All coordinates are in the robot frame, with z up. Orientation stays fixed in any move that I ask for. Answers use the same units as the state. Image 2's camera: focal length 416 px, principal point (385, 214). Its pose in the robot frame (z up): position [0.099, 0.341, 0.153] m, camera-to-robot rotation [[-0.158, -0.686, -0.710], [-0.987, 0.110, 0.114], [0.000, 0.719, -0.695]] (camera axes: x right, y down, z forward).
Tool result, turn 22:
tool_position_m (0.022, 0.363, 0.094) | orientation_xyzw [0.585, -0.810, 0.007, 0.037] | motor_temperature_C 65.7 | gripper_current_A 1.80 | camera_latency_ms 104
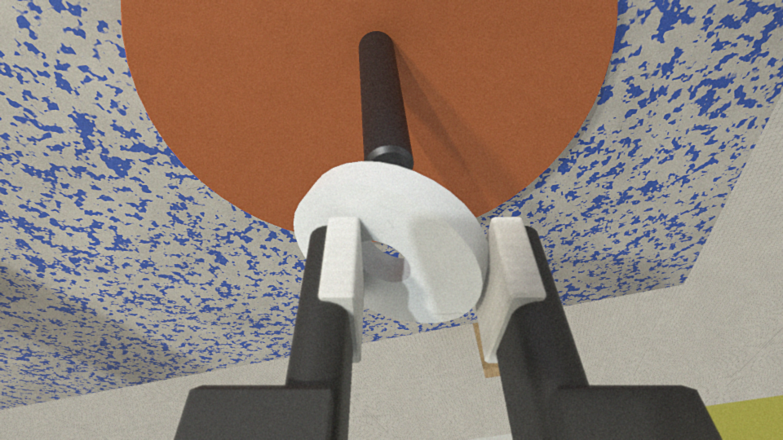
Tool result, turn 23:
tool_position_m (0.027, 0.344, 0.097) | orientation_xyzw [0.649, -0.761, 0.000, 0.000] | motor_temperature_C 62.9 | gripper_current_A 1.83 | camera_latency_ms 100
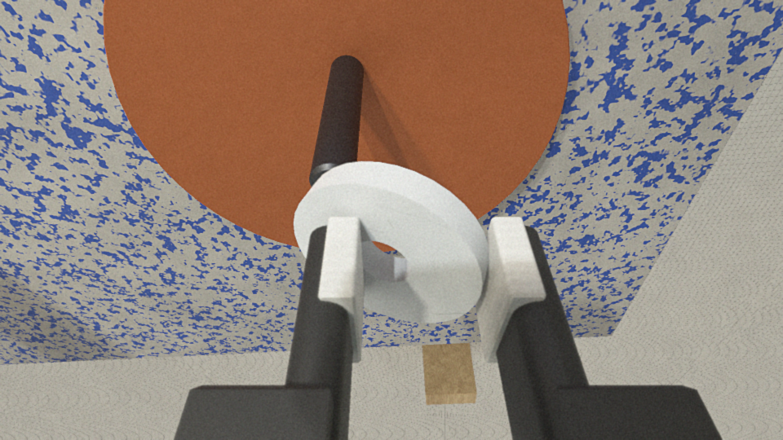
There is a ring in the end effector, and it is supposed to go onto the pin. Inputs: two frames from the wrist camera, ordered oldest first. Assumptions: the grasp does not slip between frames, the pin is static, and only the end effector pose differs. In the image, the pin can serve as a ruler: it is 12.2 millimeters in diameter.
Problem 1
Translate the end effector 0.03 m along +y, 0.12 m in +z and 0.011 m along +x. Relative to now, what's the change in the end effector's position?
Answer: (0.011, 0.030, 0.120)
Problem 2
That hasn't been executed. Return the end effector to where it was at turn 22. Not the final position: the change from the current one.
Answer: (-0.005, 0.019, -0.003)
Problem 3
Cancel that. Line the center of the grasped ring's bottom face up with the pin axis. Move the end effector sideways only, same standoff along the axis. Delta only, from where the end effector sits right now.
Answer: (0.002, 0.016, 0.000)
